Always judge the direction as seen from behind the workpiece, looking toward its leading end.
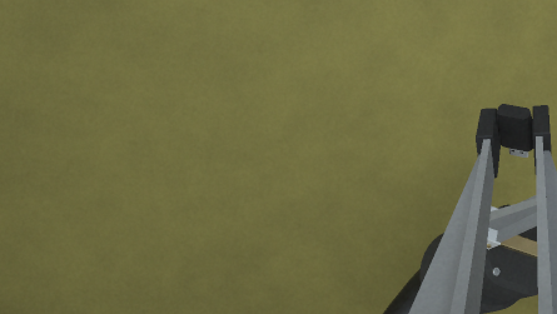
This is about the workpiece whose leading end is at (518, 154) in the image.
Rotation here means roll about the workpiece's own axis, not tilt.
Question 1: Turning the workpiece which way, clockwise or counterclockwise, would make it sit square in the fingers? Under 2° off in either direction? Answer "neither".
counterclockwise

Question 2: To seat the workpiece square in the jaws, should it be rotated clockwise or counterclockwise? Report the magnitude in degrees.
counterclockwise, 17°
